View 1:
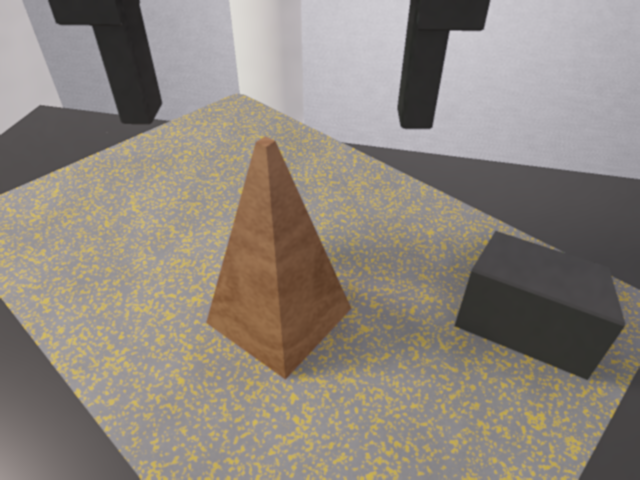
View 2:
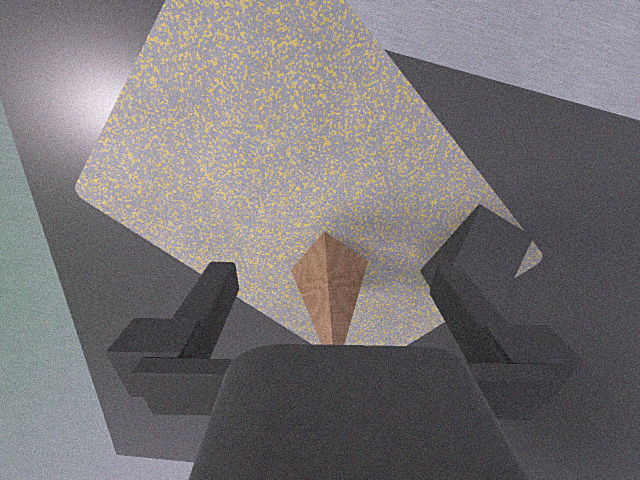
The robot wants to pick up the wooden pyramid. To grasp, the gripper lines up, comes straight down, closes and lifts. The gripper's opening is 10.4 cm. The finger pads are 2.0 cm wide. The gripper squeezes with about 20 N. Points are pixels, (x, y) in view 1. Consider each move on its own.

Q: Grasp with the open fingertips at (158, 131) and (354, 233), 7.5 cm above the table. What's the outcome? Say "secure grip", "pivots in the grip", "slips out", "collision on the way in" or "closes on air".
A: secure grip

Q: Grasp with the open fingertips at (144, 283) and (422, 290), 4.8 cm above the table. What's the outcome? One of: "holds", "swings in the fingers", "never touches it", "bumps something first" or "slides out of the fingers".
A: slides out of the fingers

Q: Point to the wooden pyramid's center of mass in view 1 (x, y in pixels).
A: (276, 277)

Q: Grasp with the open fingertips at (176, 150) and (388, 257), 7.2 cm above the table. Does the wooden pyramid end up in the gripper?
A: Yes.

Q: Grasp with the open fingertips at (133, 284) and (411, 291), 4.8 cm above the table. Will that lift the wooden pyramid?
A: No

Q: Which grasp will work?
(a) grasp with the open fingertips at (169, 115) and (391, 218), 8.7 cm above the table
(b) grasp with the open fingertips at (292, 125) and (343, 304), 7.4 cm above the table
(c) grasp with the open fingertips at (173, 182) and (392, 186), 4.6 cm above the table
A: (a)

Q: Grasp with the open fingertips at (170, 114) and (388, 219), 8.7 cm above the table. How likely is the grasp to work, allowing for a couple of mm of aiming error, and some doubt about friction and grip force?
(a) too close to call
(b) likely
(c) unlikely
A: b

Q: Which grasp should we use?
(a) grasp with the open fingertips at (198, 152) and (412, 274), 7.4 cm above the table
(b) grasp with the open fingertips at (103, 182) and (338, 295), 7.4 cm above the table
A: (a)
